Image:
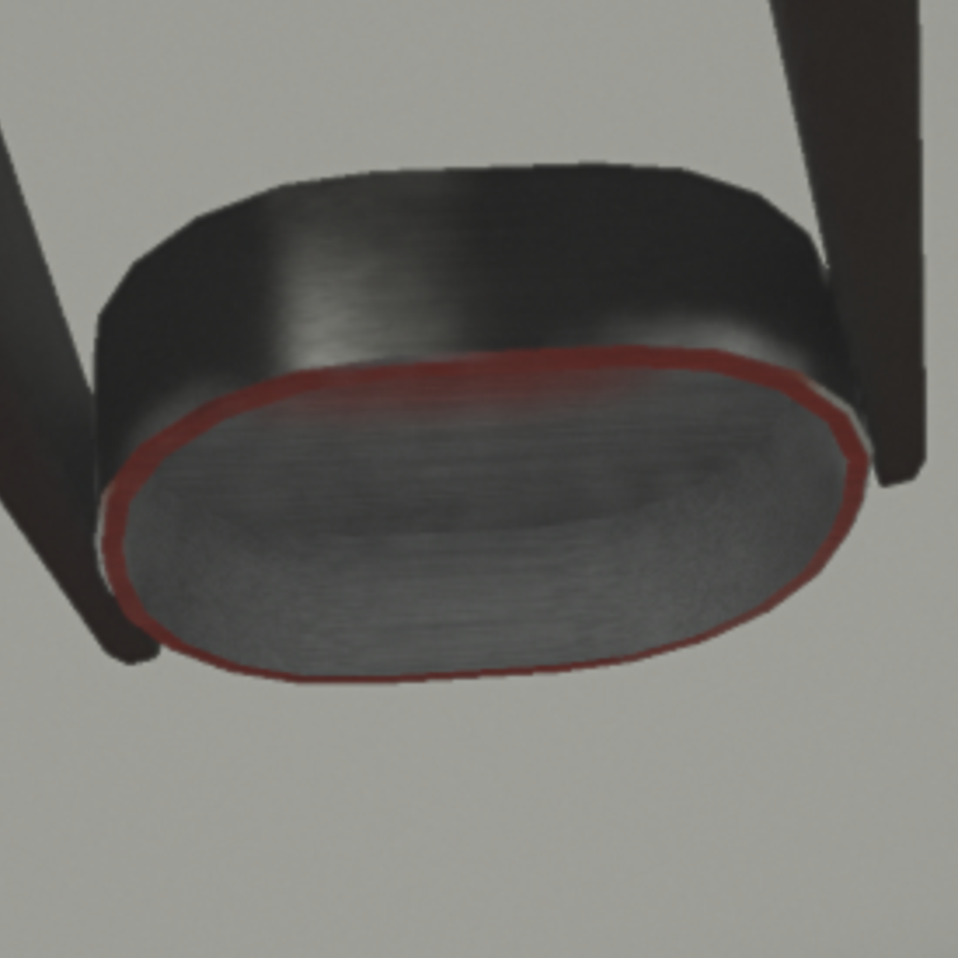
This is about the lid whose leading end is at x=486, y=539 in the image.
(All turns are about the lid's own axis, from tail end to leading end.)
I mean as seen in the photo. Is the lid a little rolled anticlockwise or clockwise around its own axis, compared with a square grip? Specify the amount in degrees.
clockwise, 18°
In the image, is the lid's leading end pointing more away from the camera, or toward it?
toward
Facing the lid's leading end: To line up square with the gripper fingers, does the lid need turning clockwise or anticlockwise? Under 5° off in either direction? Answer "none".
anticlockwise
